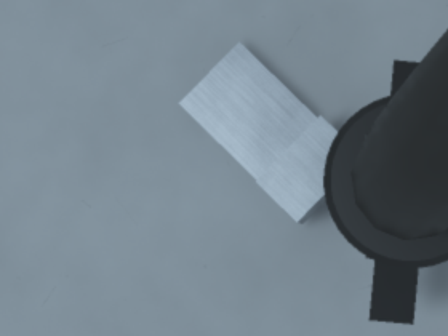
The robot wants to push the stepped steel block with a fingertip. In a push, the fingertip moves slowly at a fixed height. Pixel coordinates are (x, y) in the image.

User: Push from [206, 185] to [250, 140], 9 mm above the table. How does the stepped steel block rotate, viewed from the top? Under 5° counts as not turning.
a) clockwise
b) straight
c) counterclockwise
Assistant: a
